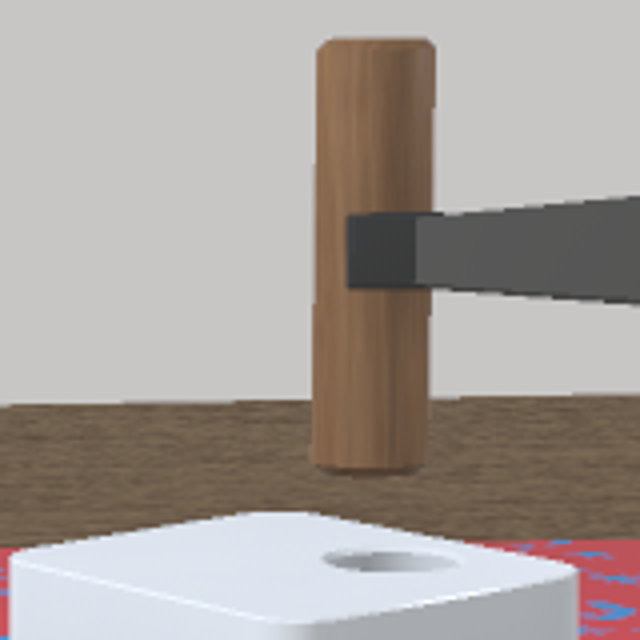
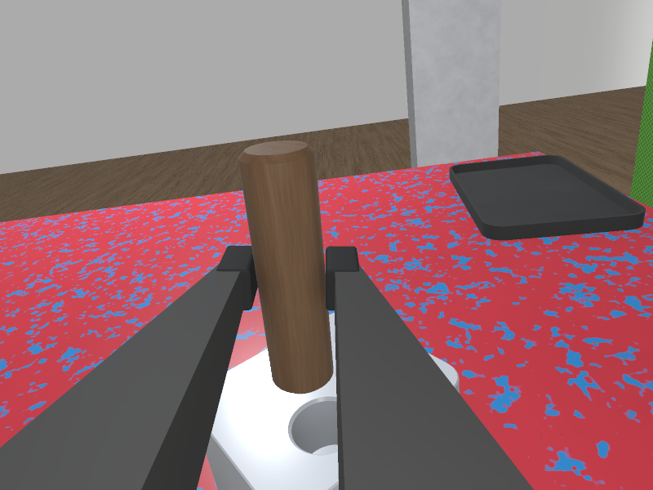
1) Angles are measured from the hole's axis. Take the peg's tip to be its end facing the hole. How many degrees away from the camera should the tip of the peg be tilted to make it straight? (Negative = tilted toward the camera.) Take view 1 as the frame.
3°
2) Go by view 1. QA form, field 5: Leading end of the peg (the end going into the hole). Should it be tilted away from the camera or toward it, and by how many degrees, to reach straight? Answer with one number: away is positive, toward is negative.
3°
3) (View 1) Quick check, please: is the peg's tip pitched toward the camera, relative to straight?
Yes
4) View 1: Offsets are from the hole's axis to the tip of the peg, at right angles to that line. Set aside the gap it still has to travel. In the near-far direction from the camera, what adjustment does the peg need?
Move it farther from the camera.
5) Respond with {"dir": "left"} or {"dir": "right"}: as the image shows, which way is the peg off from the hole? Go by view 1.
{"dir": "left"}
